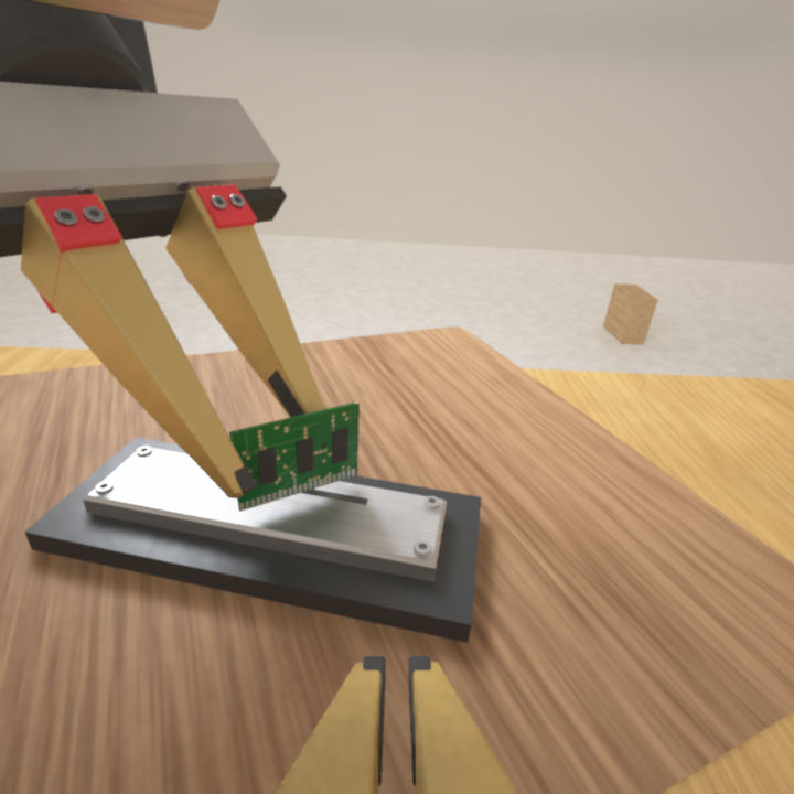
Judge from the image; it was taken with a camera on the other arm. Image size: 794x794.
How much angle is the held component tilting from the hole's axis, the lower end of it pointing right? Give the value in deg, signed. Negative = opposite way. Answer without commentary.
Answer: 0

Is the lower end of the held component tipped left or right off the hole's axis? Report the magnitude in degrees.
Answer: 0°

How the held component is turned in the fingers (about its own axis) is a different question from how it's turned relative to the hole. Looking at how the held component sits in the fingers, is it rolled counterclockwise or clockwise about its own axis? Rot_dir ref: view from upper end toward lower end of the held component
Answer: clockwise

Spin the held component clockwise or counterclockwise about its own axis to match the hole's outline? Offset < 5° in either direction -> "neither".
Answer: clockwise

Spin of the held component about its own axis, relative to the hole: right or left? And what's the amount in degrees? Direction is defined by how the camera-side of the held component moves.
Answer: 42° right

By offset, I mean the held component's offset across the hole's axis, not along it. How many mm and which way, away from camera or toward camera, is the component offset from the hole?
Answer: 5.1 mm toward the camera.

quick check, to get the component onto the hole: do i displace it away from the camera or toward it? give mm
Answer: away from the camera, 5.1 mm

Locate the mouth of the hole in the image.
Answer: (306, 490)

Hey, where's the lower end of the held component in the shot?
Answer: (301, 491)

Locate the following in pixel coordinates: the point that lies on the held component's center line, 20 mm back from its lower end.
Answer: (299, 448)

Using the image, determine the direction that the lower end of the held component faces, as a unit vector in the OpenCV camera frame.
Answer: [-0.06, 0.87, 0.49]

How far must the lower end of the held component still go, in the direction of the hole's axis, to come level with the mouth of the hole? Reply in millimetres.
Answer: 4.1 mm

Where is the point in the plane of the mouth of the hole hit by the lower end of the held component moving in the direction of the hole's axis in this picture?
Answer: (301, 500)
